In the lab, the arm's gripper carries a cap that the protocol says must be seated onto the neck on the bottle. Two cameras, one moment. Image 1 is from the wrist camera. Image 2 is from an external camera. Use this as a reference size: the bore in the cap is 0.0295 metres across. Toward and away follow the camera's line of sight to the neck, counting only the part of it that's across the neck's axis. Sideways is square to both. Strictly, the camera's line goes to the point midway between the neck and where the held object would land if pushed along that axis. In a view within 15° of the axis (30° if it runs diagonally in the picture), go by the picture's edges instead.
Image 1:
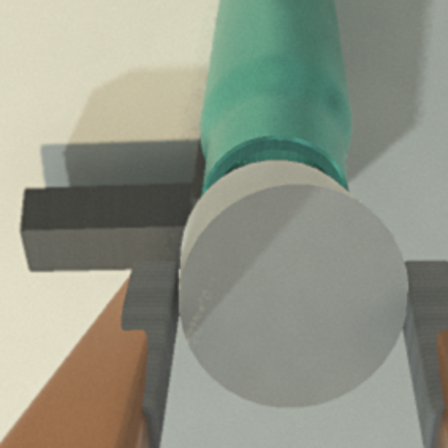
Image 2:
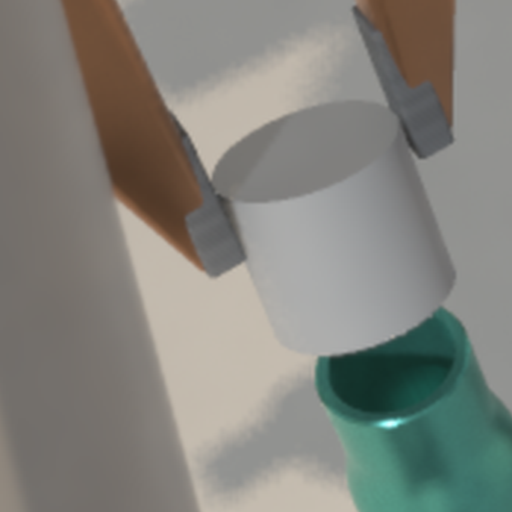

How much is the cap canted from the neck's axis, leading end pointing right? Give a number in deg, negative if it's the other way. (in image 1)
-5
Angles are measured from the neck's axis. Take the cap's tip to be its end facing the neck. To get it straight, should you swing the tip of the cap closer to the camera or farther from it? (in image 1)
closer
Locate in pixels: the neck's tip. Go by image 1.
(275, 205)
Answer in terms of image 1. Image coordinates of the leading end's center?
(274, 255)
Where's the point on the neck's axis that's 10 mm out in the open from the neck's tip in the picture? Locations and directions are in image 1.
(274, 232)
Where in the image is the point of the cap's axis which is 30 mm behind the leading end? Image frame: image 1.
(292, 297)
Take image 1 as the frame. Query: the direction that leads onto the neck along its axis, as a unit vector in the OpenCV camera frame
[0.06, -0.65, 0.76]
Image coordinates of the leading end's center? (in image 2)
(365, 301)
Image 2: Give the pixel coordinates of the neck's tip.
(391, 360)
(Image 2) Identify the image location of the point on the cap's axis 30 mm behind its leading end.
(309, 160)
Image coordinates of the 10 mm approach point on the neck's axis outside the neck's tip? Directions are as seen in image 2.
(377, 328)
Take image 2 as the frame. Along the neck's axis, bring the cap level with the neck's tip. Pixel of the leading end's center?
(390, 360)
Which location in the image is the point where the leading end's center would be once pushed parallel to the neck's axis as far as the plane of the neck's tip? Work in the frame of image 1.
(274, 205)
